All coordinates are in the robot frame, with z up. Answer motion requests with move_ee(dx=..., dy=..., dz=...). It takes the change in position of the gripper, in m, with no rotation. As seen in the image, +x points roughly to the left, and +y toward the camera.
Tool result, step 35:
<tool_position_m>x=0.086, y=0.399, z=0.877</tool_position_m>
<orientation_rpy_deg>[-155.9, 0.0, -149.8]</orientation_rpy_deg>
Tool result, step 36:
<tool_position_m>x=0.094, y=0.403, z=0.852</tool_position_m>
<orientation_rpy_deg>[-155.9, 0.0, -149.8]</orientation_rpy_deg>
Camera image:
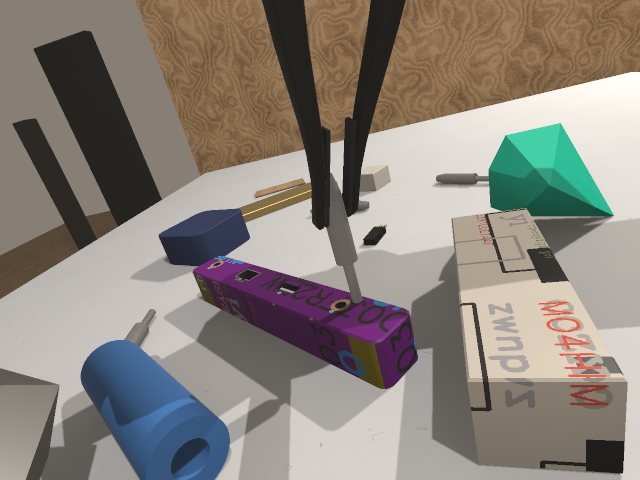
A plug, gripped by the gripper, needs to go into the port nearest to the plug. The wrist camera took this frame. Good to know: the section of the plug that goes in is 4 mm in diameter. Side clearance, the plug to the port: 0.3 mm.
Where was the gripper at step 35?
x=0.086, y=0.399, z=0.877
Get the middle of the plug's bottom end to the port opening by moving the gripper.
move_ee(dx=0.007, dy=-0.001, dz=0.000)
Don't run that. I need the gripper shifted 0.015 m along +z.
move_ee(dx=0.000, dy=0.000, dz=0.015)
